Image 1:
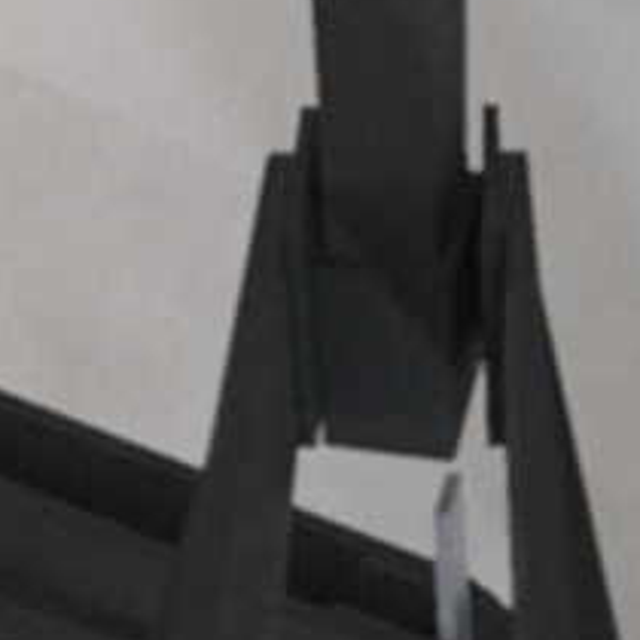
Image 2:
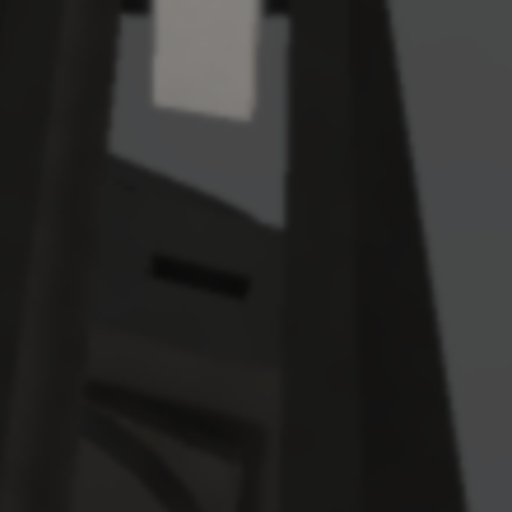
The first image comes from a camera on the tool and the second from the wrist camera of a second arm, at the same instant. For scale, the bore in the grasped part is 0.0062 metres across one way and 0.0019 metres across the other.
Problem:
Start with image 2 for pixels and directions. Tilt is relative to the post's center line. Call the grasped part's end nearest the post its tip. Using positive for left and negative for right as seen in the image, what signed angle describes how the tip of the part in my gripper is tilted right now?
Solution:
-3.2°
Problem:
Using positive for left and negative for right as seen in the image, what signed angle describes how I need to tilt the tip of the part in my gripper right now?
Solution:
3.2°
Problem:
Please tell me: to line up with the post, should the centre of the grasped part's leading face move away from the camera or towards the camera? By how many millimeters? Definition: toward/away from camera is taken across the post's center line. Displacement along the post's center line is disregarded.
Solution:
away, 3.4 mm
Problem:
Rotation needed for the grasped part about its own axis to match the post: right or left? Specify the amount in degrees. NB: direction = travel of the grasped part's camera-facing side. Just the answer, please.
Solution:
right, 1.1°
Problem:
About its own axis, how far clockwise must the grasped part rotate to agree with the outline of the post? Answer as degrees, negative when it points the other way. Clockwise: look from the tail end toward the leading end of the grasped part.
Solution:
1.1
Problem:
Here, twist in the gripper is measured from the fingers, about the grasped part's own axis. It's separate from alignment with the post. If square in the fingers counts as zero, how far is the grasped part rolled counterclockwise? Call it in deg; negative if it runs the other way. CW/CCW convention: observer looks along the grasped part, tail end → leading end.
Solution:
-10.8
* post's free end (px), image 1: (448, 493)
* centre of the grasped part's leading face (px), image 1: (406, 395)
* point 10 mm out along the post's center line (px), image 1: (443, 401)
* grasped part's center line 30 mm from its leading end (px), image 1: (396, 97)
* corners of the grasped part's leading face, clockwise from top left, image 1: (363, 331), (487, 345), (455, 466), (319, 449)
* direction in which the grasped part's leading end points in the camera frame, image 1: [0.03, 0.85, 0.52]
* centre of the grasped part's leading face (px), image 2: (198, 276)
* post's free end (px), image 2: (204, 104)
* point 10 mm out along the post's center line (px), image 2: (201, 239)
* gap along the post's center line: 9.8 mm
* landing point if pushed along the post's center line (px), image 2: (201, 142)
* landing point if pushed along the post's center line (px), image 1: (412, 484)
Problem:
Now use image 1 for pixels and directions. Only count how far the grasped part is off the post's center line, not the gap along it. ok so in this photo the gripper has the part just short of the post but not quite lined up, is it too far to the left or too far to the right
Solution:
too far to the left
